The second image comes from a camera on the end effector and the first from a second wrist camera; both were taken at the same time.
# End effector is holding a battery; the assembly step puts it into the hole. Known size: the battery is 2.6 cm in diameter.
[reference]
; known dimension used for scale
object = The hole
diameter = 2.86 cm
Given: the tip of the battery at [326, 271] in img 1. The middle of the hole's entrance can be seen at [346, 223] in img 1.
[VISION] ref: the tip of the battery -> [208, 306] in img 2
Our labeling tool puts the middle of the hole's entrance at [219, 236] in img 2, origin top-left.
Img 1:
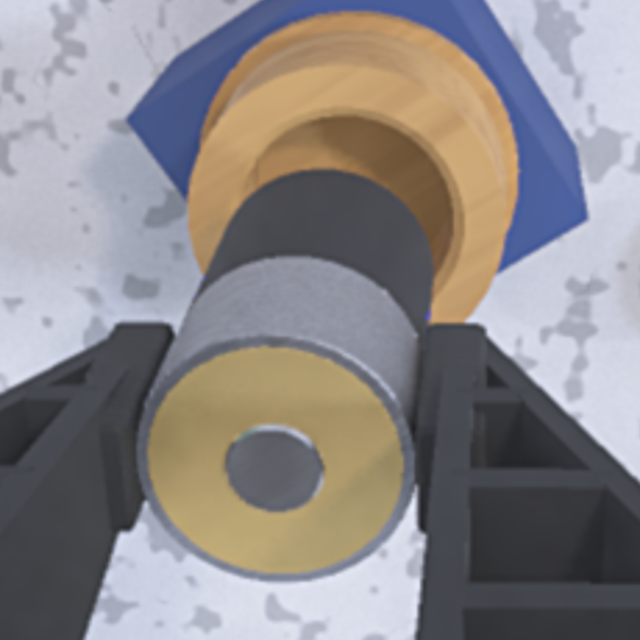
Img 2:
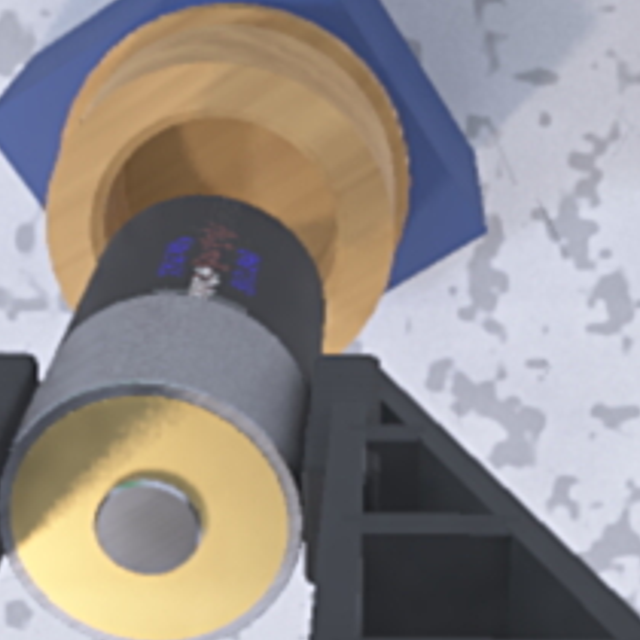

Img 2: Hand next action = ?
Shift the battery 0.9 mm left. Then push it straight in.
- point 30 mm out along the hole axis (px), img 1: [324, 308]
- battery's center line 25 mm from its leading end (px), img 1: [304, 354]
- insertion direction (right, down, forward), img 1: [0.01, -0.44, 0.90]
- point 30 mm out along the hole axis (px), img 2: [193, 329]
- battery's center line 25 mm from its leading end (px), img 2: [183, 400]
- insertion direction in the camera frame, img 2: [0.01, -0.44, 0.90]
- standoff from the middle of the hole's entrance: 20.7 mm
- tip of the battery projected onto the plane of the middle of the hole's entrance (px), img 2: [225, 244]
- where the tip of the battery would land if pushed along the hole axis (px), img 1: [341, 216]

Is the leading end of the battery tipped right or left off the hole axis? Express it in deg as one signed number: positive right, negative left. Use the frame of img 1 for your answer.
0

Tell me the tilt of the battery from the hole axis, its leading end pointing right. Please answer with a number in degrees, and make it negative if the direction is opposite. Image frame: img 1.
0
